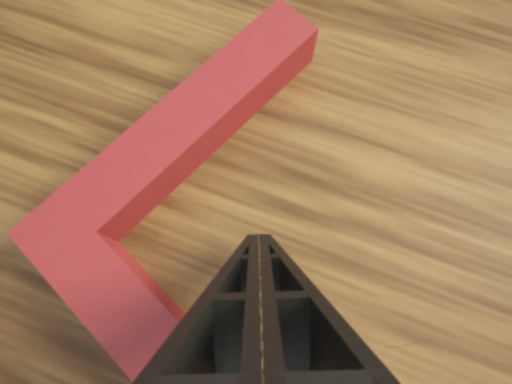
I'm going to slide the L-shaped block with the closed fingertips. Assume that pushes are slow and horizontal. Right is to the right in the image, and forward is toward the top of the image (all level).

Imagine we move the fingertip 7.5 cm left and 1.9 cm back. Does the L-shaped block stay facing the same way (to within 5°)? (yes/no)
no

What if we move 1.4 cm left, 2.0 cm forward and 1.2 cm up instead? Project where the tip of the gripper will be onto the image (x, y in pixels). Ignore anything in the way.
[219, 184]

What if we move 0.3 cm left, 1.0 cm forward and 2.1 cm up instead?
[250, 204]

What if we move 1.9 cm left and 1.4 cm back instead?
[206, 282]

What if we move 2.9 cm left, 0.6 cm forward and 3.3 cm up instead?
[159, 208]
